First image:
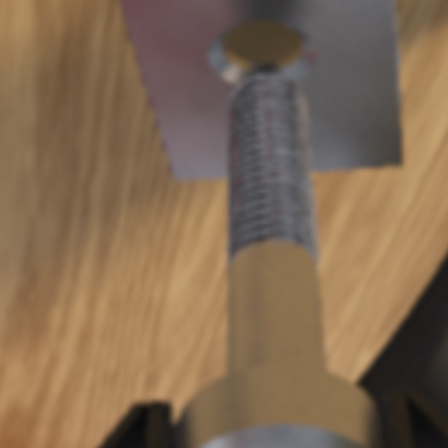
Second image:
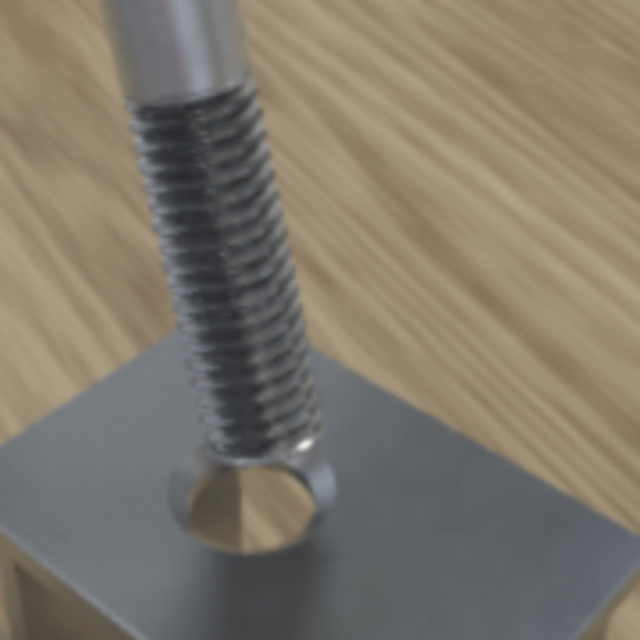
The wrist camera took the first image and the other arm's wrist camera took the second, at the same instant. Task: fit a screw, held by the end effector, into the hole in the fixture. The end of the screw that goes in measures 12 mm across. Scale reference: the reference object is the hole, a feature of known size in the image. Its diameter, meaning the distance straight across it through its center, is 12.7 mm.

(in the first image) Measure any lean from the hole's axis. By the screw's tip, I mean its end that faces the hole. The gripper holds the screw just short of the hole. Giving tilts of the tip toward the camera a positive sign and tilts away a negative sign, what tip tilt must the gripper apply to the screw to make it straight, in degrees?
+17°
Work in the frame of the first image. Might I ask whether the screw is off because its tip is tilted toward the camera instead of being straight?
No
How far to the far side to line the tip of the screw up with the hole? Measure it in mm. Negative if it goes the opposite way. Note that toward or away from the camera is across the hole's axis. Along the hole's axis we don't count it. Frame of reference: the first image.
-1.7
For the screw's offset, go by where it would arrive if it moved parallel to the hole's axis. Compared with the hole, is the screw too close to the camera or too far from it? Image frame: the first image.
Too far
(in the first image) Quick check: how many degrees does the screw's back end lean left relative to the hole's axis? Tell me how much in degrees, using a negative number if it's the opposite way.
-1
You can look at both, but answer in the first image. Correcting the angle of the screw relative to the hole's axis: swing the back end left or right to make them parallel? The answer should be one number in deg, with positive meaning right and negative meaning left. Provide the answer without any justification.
-1
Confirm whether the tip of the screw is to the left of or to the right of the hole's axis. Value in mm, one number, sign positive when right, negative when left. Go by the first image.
0.7
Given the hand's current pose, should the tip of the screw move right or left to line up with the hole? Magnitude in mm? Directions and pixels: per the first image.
left, 0.7 mm
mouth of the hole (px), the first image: (262, 55)
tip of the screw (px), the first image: (267, 103)
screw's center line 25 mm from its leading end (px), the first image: (271, 216)
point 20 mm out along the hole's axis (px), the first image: (263, 165)
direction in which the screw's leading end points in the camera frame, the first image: [-0.03, -0.56, 0.83]
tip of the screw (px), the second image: (266, 436)
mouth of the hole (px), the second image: (251, 489)
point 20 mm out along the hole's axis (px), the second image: (247, 333)
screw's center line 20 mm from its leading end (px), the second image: (224, 246)
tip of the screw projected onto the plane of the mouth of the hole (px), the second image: (267, 495)
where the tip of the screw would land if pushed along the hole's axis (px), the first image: (267, 61)
